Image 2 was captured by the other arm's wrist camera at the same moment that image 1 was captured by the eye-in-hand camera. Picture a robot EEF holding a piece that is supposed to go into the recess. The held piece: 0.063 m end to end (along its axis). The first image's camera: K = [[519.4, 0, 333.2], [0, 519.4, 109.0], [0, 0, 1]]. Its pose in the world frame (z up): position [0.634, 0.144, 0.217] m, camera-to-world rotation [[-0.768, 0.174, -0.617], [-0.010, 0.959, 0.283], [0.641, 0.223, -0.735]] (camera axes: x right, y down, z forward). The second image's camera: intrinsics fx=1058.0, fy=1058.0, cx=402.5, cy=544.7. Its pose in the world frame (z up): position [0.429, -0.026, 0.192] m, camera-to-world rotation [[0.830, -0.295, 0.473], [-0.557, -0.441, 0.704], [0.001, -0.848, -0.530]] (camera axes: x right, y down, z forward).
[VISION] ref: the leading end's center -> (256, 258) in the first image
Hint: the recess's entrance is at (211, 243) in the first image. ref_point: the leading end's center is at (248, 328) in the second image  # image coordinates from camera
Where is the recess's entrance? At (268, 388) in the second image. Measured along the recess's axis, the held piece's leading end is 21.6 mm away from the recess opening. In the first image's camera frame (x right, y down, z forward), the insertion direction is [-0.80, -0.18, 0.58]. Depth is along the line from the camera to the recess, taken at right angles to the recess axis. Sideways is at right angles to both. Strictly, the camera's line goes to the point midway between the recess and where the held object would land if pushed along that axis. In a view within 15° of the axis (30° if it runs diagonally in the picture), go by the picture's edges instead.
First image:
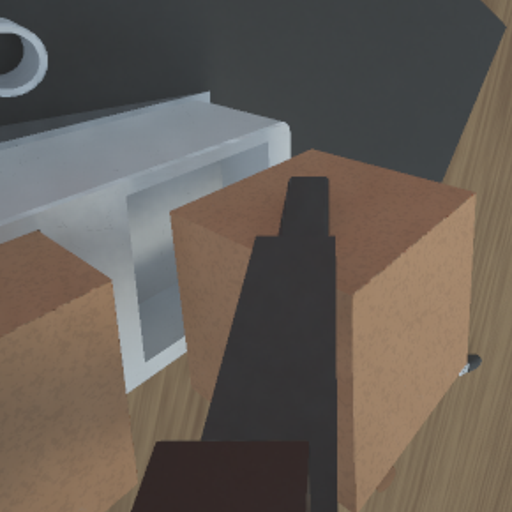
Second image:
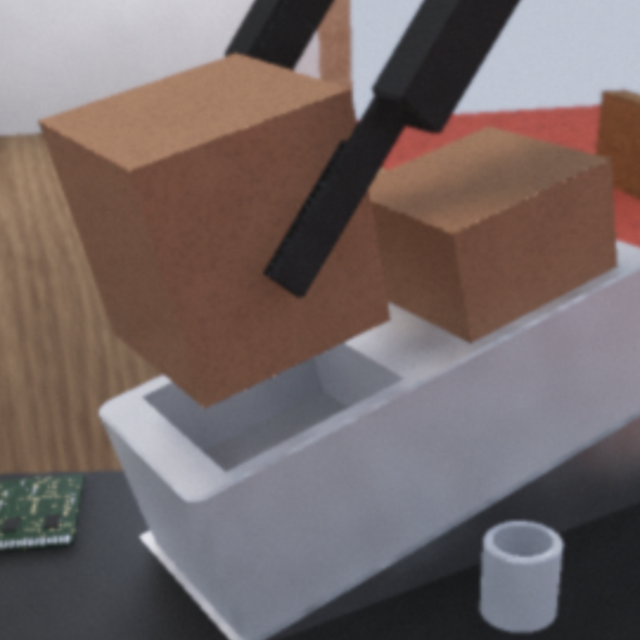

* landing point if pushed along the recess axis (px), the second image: (268, 391)
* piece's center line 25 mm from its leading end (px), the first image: (312, 285)

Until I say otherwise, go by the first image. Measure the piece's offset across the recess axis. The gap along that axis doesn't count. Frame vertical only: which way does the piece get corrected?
Toward the bottom

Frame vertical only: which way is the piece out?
Toward the top
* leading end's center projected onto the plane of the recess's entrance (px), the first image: (213, 237)
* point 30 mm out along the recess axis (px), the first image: (272, 273)

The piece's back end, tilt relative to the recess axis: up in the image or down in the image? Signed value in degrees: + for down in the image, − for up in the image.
-0.3

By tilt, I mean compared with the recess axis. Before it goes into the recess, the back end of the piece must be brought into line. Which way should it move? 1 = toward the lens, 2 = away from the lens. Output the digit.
2

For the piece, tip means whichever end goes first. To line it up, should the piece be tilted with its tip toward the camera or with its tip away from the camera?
Tilt it 2.5° with its tip toward the camera.
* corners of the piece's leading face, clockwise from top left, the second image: (114, 335), (284, 261), (391, 320), (204, 409)
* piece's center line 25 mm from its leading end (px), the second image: (227, 247)
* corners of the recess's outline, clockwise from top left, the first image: (125, 196), (268, 141), (272, 277), (144, 363)
